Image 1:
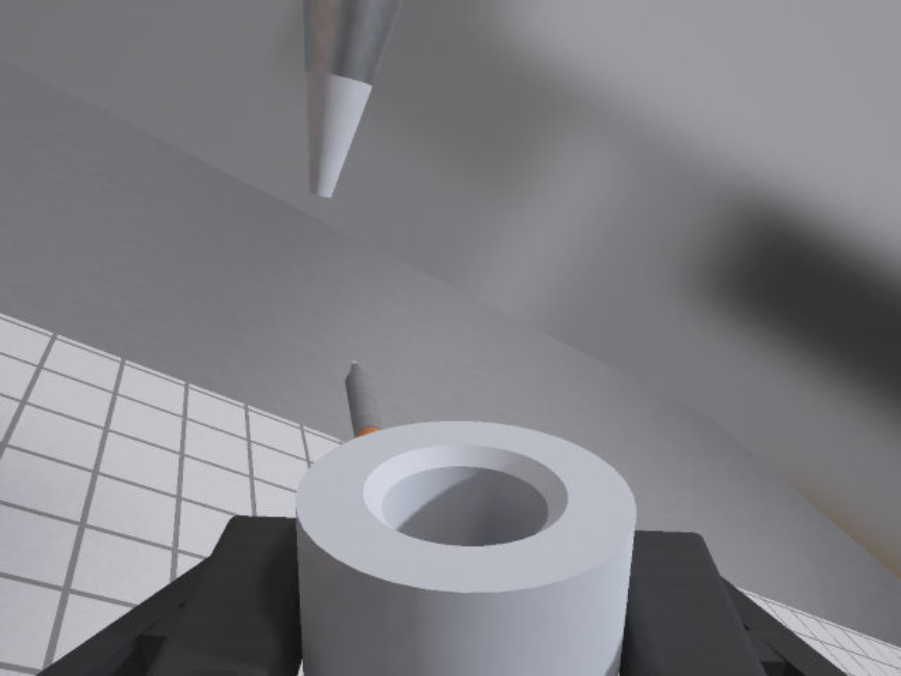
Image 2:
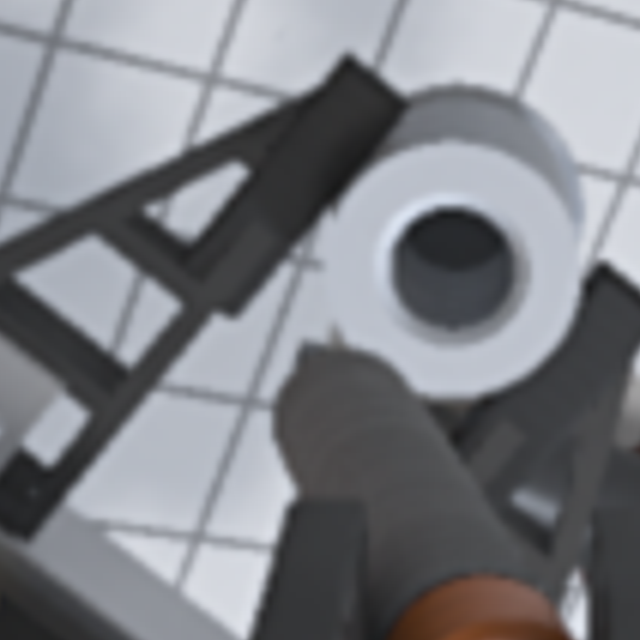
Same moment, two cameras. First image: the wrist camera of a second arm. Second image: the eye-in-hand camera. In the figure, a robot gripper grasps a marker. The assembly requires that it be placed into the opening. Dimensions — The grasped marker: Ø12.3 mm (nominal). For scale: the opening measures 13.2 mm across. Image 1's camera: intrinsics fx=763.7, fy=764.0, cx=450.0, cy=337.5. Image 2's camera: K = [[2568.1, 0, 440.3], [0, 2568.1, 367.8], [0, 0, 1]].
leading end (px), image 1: (320, 195)
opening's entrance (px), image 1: (465, 488)
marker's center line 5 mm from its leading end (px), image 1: (334, 105)
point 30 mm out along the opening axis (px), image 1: (477, 86)
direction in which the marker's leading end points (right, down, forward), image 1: [-0.20, 0.96, 0.20]
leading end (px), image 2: (305, 345)
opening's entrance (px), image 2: (452, 270)
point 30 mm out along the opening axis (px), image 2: (446, 334)
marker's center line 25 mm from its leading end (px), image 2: (343, 416)
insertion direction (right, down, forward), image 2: [0.02, -0.23, 0.97]
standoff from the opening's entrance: 23.9 mm
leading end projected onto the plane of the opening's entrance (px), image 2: (322, 293)
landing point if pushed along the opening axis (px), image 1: (330, 560)

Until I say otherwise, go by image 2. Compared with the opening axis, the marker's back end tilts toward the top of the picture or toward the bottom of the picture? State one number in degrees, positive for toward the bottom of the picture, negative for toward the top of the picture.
1

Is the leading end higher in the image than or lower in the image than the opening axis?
lower

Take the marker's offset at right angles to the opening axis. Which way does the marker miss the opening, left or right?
left

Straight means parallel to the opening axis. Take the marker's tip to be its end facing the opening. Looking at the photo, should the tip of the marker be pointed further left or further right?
It should be pointed further right.

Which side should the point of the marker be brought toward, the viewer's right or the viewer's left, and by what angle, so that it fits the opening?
The viewer's right, 12°
